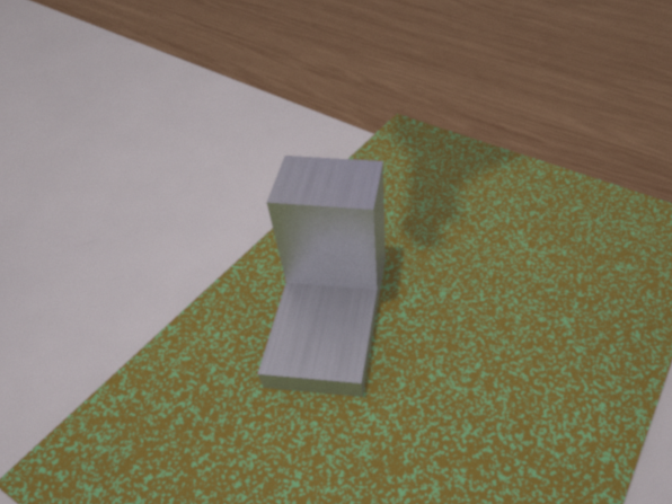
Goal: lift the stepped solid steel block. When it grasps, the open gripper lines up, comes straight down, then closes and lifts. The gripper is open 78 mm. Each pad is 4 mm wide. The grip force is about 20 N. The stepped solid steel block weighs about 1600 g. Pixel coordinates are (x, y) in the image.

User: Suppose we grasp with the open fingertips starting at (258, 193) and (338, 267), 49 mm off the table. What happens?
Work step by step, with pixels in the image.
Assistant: Way in: clear.
The fingers overlap it by 24 mm from their tips.
They meet a corner or a slope.
That's too steep for friction to hold.
Answer: It slips out as the fingers close.
